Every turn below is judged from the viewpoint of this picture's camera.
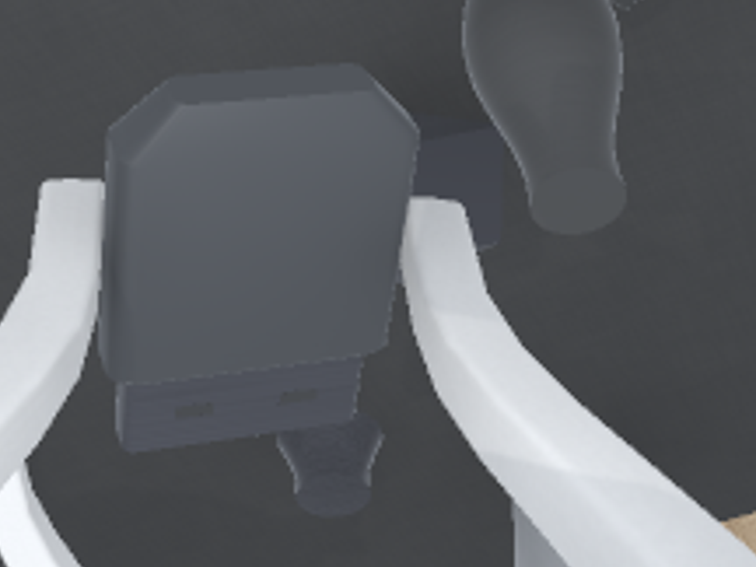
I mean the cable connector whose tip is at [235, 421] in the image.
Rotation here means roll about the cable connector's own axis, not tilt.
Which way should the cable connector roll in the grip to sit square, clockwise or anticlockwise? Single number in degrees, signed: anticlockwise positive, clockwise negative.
-15

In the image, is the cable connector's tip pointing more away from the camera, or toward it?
Away
